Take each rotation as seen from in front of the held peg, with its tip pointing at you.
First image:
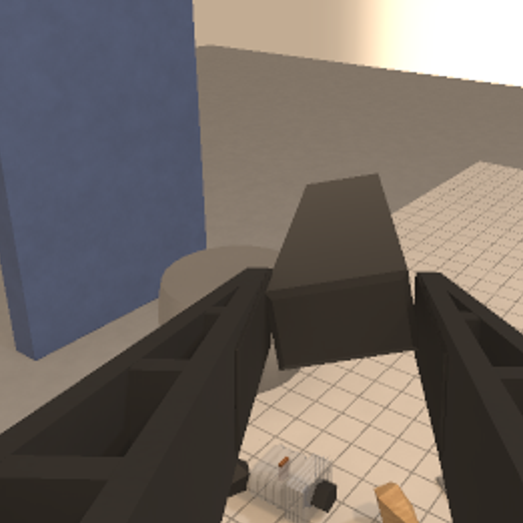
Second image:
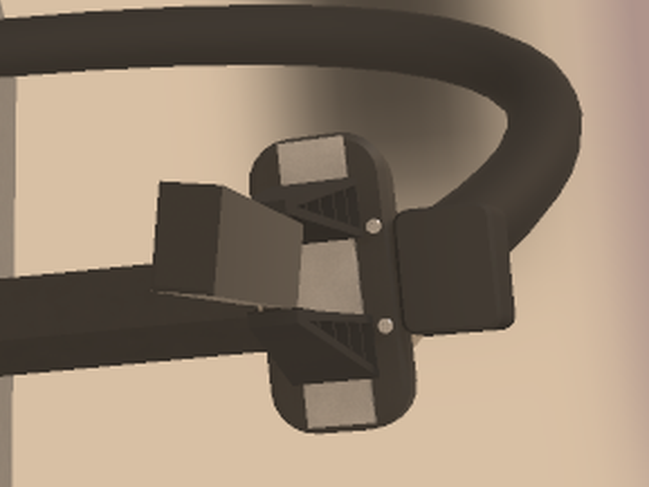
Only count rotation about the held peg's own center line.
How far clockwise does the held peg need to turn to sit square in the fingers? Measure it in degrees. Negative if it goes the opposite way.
-11

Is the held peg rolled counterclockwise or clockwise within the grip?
clockwise
